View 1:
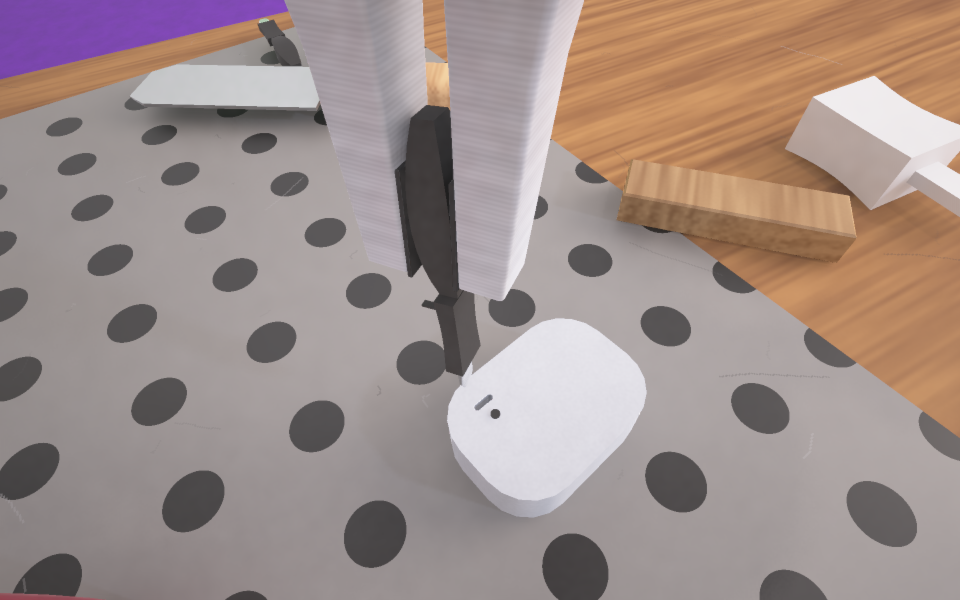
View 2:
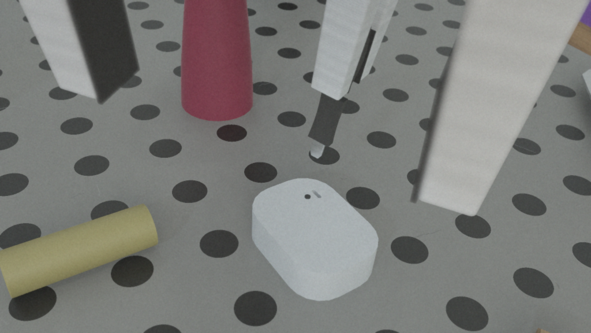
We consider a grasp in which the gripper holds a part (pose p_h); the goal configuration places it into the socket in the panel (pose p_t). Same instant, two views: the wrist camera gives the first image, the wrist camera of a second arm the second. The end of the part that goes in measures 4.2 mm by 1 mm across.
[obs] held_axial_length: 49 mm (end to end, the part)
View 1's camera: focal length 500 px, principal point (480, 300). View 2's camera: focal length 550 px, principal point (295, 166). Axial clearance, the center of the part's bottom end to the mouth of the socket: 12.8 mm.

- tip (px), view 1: (466, 381)
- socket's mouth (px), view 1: (483, 402)
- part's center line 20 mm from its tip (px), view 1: (455, 300)
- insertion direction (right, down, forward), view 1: [0.03, 0.60, 0.80]
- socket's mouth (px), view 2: (316, 193)
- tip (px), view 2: (314, 156)
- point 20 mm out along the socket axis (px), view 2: (322, 143)
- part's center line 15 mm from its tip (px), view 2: (327, 116)
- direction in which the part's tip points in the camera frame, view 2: [-0.24, 0.78, 0.58]
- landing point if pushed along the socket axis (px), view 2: (310, 187)
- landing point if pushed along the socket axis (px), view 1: (470, 411)

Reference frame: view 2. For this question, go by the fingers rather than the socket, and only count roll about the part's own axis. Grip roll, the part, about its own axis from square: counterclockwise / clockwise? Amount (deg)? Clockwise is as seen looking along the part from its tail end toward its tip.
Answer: 0°

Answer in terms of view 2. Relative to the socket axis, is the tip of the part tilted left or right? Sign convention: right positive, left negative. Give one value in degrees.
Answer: -10

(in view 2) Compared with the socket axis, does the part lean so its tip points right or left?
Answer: left

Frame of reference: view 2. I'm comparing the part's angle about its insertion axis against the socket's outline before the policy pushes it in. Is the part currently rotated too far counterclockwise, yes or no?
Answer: Yes.

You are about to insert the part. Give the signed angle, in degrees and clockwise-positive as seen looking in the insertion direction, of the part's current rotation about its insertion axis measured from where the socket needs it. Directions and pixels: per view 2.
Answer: -25°

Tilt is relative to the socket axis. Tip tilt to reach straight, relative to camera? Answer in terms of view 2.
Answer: 2° away from the camera.

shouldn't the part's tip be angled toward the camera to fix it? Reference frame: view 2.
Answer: no

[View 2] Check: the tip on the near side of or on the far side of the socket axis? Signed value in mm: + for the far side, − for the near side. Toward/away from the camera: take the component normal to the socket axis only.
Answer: +2.7

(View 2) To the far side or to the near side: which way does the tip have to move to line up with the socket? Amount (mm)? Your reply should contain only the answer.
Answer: near side, 2.7 mm

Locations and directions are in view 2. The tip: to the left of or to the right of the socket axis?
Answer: left

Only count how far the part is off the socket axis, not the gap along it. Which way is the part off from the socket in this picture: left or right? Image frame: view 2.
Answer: left

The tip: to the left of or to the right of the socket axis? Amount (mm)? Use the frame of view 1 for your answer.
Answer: left, 2.8 mm

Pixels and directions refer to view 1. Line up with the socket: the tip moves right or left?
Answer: right

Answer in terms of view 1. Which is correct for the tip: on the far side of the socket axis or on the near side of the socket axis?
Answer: near side

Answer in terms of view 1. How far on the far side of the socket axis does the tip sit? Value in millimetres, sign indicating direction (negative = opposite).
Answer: -1.9
